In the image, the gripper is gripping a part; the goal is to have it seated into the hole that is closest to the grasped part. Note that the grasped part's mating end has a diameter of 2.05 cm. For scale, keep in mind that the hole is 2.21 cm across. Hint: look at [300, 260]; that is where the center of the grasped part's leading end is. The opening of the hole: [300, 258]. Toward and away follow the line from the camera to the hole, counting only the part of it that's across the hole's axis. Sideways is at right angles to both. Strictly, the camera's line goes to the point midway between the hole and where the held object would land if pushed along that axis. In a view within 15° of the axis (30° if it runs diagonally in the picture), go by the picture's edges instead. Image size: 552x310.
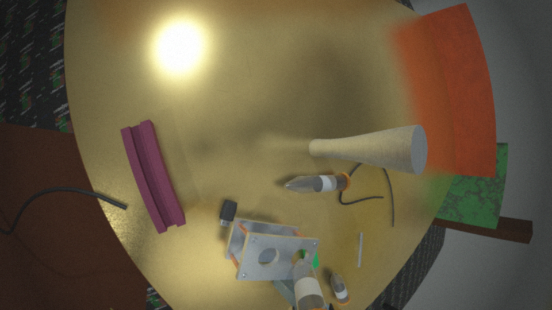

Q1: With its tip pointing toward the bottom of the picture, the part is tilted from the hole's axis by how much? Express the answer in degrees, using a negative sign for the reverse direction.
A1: -18
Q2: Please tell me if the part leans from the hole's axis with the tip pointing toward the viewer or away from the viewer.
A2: away
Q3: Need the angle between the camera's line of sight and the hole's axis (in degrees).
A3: 46
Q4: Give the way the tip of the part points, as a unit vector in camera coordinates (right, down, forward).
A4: [0.00, 0.00, 1.00]
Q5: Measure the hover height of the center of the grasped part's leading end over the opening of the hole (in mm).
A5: 2.3
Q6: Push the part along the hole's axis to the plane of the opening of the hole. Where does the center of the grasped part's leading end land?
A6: [299, 259]
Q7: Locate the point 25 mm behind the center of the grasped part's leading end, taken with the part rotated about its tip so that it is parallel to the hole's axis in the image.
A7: [315, 272]
